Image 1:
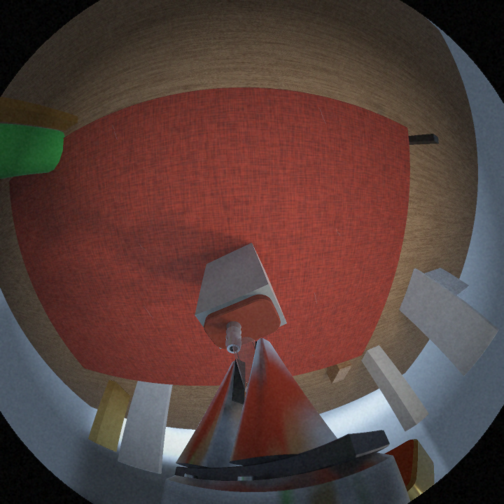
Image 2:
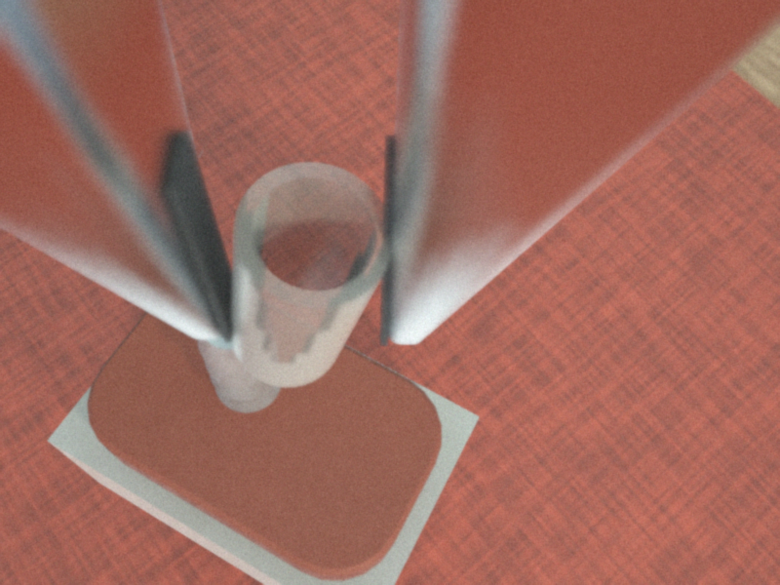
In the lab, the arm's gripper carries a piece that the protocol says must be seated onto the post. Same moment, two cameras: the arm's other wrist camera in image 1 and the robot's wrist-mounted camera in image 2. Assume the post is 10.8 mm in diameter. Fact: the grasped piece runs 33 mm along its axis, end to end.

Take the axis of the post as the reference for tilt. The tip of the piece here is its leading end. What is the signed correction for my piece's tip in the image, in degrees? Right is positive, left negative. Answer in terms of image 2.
5.6°
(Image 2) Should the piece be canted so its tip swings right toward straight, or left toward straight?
Right
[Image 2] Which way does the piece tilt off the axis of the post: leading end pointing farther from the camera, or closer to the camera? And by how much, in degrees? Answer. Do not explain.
9.2° farther
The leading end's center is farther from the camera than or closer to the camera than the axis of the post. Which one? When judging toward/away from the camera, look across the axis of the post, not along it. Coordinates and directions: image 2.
Closer
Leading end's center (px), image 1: (244, 345)
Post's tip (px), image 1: (233, 348)
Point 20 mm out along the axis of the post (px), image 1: (233, 373)
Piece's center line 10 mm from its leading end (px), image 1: (248, 356)
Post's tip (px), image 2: (231, 320)
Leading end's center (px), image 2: (287, 334)
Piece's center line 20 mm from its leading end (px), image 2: (301, 281)
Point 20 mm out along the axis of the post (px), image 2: (210, 243)
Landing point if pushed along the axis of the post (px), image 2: (288, 340)
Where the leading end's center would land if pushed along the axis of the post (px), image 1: (244, 343)
